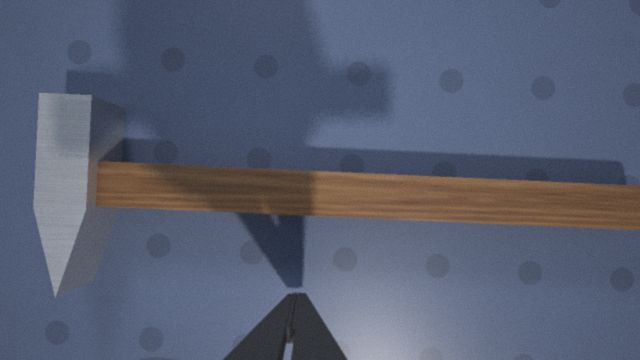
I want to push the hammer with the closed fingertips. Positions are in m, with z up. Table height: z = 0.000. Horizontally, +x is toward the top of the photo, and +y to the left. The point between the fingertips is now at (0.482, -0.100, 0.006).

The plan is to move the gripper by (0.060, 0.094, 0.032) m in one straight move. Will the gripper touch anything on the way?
No.
